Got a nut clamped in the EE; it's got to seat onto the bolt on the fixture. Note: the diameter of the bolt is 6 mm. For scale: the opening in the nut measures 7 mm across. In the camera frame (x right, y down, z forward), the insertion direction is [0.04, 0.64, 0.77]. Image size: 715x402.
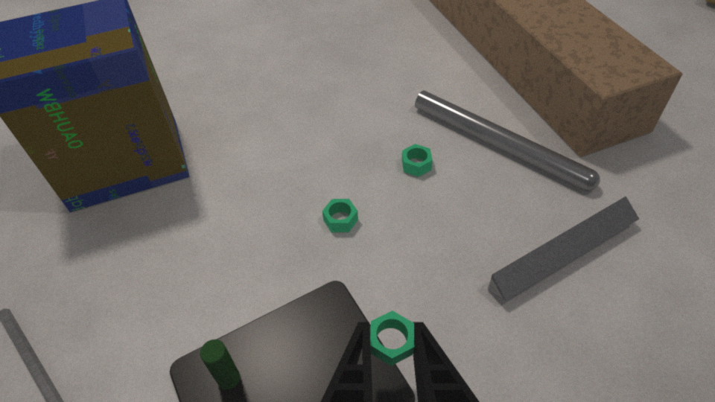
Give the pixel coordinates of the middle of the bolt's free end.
(212, 350)
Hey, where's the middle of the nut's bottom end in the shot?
(391, 342)
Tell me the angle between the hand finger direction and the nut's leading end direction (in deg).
63
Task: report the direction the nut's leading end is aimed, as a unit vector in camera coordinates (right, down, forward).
[0.00, 0.60, 0.80]
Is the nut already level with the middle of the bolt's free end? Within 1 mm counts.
yes
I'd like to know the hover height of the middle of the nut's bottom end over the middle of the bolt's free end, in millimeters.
0.5
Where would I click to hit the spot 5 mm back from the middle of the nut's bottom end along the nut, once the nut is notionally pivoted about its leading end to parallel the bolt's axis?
(391, 332)
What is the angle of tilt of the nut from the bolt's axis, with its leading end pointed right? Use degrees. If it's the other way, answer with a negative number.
-1
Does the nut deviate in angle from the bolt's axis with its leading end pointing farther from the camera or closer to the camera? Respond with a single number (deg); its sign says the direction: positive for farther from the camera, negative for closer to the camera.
4
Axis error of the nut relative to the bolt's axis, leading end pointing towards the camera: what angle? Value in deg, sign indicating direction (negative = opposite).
-4
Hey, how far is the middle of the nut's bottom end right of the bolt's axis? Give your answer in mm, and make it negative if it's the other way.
39.3
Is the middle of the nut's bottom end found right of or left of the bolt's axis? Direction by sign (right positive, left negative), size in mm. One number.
39.3
